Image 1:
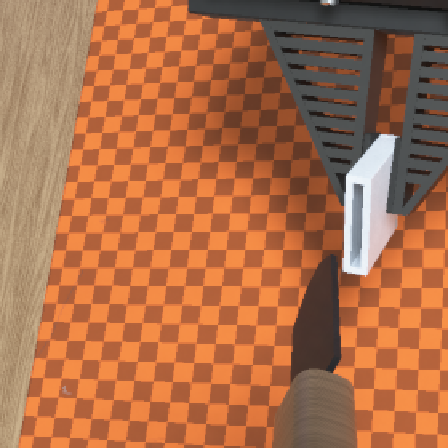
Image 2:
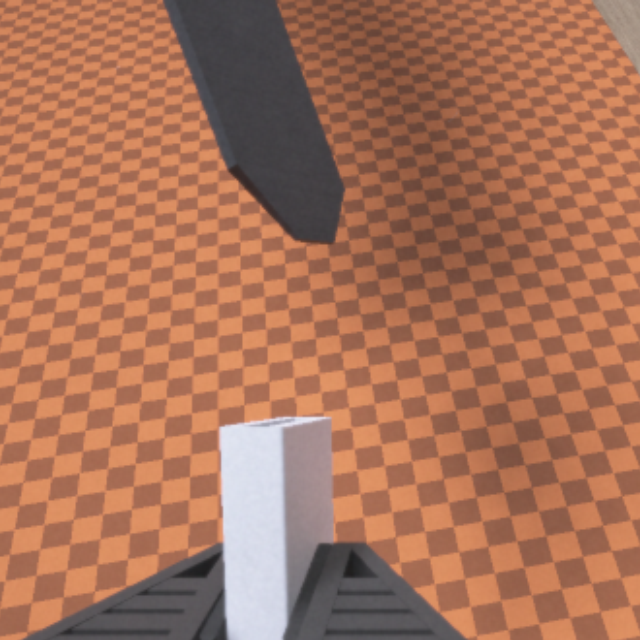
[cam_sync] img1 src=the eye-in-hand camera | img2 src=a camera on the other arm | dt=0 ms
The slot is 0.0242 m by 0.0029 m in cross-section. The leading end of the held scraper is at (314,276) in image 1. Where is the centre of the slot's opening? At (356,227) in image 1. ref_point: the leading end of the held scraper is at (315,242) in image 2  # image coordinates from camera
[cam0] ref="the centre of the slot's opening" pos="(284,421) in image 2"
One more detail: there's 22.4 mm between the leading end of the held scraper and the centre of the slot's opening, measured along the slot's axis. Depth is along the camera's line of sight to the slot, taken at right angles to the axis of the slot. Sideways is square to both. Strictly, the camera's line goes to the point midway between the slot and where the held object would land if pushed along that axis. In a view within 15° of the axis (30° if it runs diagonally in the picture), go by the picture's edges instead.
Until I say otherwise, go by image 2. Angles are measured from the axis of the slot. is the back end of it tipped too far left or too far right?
left
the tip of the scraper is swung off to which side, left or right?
right
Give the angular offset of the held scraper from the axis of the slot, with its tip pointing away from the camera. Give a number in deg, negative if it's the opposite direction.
-5
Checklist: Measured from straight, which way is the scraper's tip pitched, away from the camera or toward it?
The tip is pitched 5° toward the camera.
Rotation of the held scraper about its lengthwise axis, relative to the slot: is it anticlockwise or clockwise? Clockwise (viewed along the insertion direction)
clockwise
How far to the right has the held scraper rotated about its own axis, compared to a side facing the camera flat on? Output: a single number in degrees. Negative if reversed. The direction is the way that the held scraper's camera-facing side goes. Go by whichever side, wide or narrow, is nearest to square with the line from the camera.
-30
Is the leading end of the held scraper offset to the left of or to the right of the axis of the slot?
right
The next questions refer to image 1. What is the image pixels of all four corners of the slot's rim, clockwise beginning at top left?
(352,183), (363,184), (360,268), (350,266)
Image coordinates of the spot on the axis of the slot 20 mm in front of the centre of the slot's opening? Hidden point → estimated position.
(331,261)
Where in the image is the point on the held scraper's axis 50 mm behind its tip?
(313,409)
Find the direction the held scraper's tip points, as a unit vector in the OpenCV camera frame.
[0.00, -0.58, 0.82]
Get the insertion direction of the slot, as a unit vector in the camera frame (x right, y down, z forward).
[0.34, -0.53, 0.77]
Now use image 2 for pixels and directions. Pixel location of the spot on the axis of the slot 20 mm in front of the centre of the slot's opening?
(279,256)
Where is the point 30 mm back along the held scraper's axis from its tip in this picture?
(227,6)
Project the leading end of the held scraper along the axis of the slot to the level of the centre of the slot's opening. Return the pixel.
(319,420)
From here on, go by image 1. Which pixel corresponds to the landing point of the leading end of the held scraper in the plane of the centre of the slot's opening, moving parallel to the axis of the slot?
(343,236)
